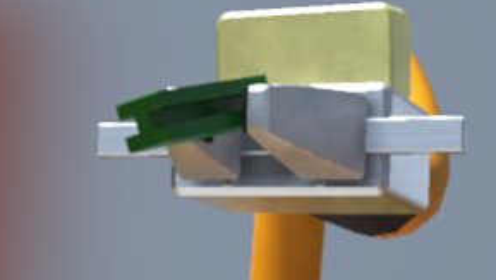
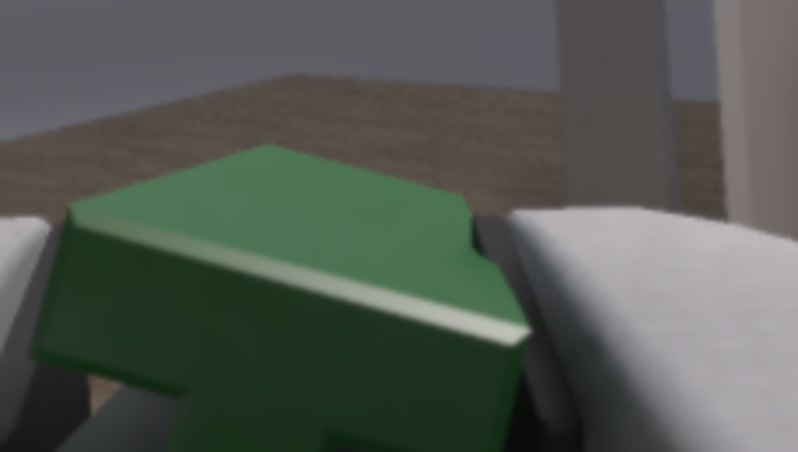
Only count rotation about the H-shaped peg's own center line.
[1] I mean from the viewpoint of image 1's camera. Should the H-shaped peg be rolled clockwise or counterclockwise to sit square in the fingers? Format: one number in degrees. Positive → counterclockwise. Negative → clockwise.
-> -15
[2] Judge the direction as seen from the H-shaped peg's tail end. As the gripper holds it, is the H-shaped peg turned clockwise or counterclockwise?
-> Clockwise
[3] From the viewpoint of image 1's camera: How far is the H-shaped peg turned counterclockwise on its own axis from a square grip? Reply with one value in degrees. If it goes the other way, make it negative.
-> +15
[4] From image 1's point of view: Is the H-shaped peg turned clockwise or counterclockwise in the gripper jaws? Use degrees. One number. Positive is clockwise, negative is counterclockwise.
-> -15
